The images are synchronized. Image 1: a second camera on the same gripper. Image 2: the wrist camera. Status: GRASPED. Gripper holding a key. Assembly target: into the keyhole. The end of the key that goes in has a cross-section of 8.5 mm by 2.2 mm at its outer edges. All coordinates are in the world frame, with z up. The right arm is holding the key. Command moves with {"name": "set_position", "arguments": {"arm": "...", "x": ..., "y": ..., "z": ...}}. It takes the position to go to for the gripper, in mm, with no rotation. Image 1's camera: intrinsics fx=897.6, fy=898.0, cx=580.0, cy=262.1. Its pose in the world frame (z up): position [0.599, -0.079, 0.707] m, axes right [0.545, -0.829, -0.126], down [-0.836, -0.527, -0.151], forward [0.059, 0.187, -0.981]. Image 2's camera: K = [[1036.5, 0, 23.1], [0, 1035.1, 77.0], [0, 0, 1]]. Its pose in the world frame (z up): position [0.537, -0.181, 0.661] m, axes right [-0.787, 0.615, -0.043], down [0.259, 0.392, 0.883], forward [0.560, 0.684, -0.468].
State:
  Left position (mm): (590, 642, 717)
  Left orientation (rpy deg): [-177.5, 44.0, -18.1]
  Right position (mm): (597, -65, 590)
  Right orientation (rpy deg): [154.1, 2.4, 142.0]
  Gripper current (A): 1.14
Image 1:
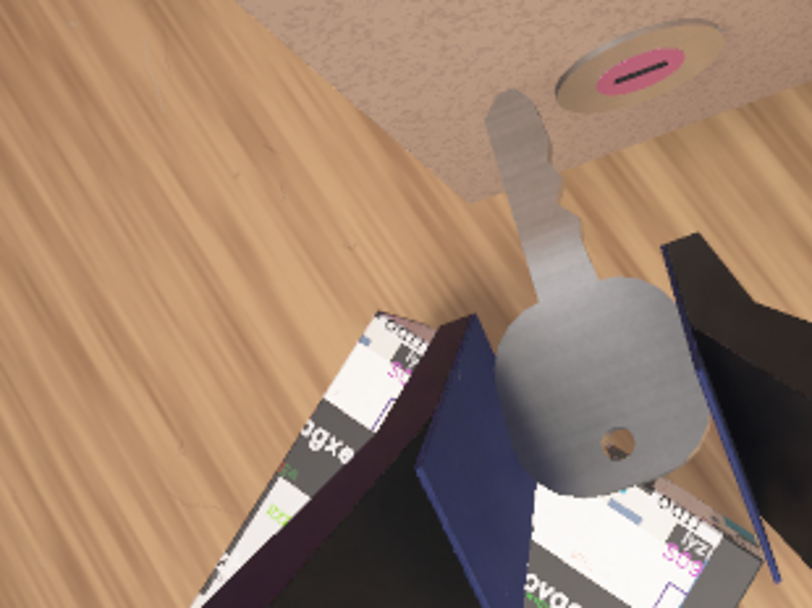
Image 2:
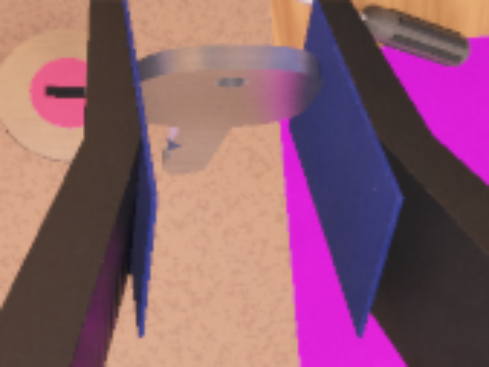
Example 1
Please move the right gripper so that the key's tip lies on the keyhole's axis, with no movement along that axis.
{"name": "set_position", "arguments": {"arm": "right", "x": 612, "y": -77, "z": 575}}
